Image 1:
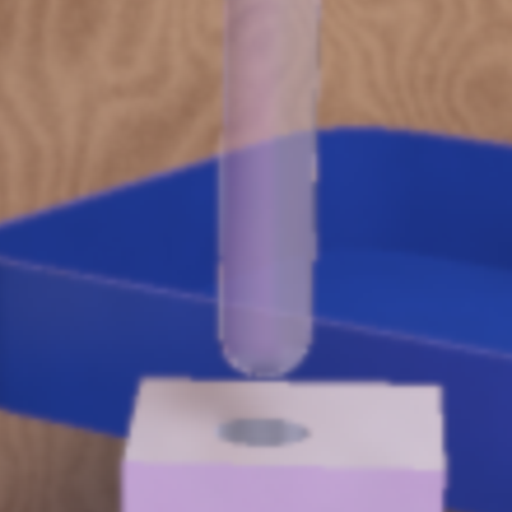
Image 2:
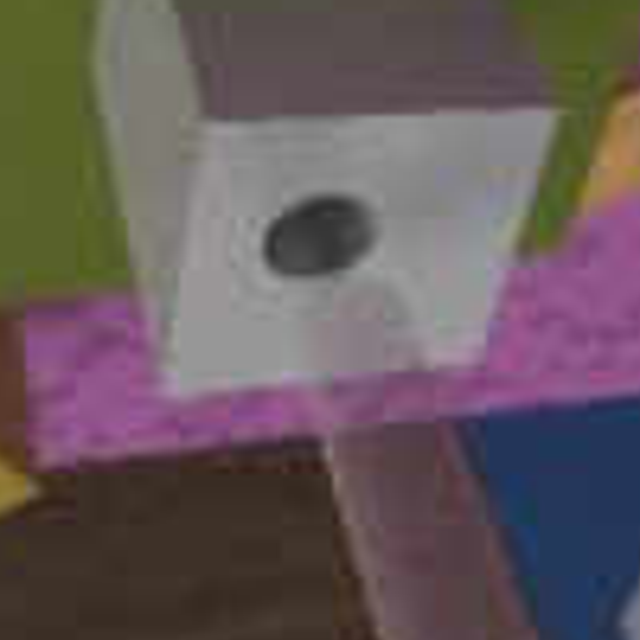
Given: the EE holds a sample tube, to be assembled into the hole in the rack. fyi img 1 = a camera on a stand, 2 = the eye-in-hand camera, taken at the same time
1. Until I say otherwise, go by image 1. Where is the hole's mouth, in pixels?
[261, 432]
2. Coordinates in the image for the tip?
[263, 374]
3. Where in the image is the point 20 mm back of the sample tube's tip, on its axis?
[268, 158]
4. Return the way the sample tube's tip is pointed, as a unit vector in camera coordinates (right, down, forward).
[0.00, 0.92, 0.40]
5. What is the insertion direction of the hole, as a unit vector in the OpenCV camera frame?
[0.00, 0.91, 0.41]
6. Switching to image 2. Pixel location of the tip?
[339, 293]
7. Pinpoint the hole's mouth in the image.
[320, 238]
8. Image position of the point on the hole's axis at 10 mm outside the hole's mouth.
[353, 338]
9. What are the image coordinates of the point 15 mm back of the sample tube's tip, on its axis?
[395, 458]
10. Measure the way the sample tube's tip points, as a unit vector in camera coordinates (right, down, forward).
[-0.37, -0.64, 0.68]
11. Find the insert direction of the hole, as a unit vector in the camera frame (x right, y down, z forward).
[-0.36, -0.64, 0.68]
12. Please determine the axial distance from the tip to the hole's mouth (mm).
5.5
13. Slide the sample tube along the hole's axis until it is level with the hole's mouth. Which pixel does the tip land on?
[321, 239]
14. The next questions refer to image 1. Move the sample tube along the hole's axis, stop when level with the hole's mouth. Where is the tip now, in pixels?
[262, 432]
